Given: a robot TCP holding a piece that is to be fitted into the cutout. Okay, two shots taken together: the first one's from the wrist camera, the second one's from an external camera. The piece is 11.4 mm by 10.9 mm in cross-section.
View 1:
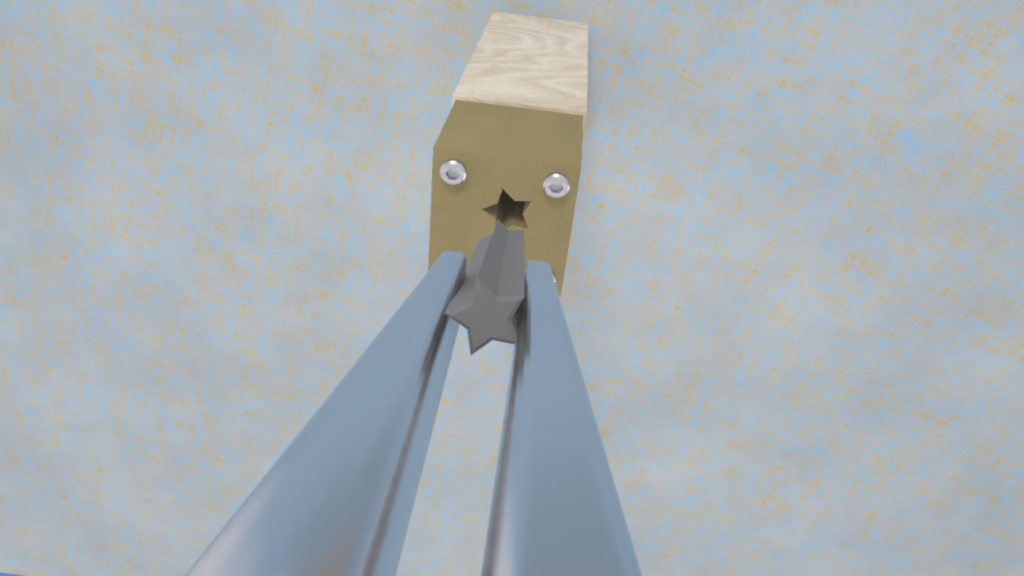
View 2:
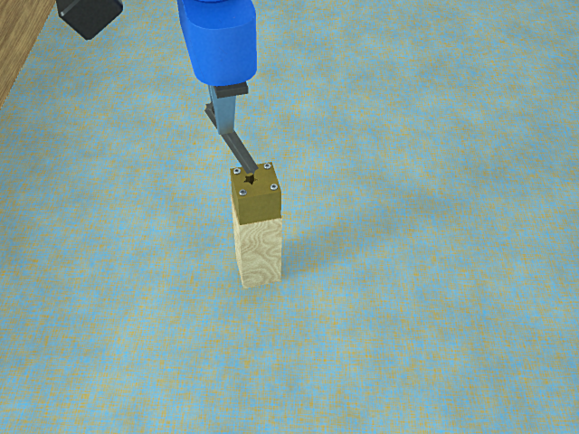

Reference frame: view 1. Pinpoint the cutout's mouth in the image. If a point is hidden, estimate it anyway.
(508, 213)

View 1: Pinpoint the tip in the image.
(503, 242)

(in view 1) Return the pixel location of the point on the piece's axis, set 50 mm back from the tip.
(495, 277)

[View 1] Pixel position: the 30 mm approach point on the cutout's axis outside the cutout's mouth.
(496, 273)

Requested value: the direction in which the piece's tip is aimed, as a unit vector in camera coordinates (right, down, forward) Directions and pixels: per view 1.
[0.02, -0.19, 0.98]

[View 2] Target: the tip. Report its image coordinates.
(252, 170)

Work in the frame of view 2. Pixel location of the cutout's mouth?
(250, 179)

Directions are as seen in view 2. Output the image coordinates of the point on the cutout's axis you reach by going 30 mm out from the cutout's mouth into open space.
(249, 155)

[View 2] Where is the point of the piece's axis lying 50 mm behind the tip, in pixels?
(228, 132)

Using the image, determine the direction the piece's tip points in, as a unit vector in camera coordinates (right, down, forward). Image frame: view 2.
[0.35, 0.54, 0.77]

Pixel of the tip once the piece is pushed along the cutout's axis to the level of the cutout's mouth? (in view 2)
(253, 178)

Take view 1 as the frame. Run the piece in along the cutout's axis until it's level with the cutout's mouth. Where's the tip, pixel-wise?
(507, 221)

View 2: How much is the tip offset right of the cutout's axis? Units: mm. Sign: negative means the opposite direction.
2.3

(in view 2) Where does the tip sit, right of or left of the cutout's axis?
right

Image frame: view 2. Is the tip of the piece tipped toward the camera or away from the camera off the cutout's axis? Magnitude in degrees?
away, 2°

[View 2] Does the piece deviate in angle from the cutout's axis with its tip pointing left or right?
right

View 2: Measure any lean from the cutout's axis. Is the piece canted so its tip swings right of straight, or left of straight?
Right

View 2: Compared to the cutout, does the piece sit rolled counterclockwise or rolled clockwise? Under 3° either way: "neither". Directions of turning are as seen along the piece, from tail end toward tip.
neither

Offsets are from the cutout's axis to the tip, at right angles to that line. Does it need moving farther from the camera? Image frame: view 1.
No.
